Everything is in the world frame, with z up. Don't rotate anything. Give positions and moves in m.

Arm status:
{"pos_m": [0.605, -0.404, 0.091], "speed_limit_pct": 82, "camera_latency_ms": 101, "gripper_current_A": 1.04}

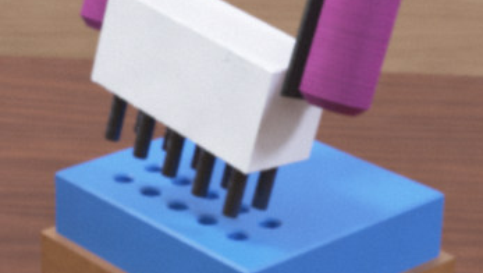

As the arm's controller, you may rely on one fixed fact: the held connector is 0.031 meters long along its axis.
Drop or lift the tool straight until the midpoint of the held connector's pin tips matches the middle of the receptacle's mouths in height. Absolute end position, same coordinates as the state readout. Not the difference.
[0.605, -0.404, 0.084]
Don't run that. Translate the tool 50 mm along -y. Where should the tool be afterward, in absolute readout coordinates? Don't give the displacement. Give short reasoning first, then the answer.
Now at [0.605, -0.404, 0.091]
Move by [0.000, -0.050, 0.000]
x: 0.605 + 0.000 = 0.605
y: -0.404 - 0.050 = -0.454
z: 0.091 + 0.000 = 0.091
=> [0.605, -0.454, 0.091]
